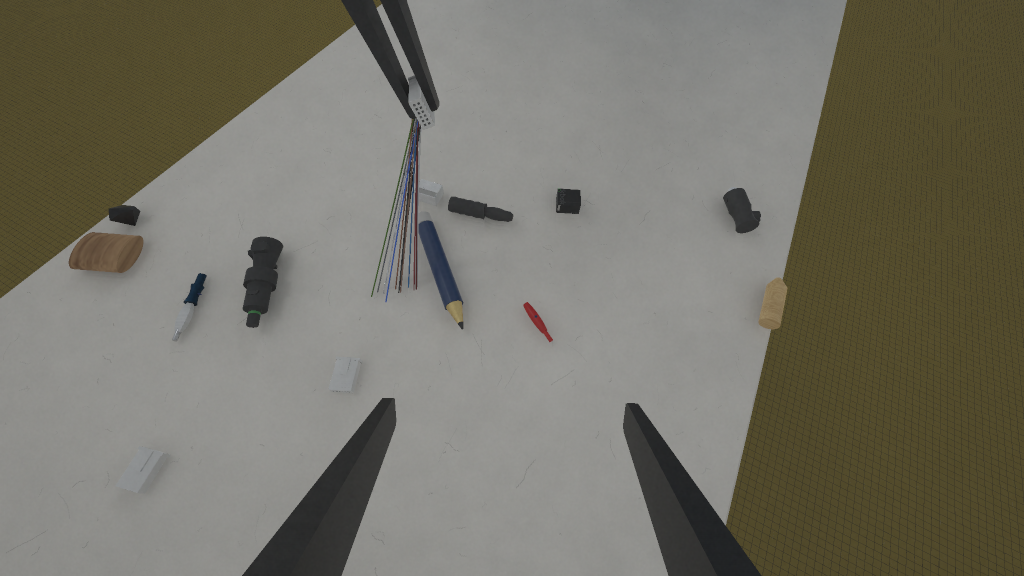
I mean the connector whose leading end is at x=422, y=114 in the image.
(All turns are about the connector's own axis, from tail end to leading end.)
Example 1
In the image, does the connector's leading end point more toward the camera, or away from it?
Toward
